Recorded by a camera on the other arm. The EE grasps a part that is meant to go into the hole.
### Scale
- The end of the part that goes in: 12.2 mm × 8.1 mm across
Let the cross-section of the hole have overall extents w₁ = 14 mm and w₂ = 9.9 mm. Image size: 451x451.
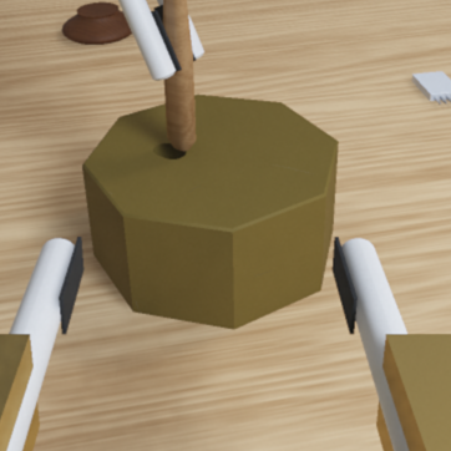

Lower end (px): [181, 146]
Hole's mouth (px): [169, 151]
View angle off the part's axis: 58°
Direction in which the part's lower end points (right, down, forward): [0.02, 0.87, 0.49]
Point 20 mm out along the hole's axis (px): [166, 106]
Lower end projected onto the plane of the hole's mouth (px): [182, 150]
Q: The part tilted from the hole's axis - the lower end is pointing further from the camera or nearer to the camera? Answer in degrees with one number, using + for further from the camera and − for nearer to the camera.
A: 1
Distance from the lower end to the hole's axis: 0.49 cm
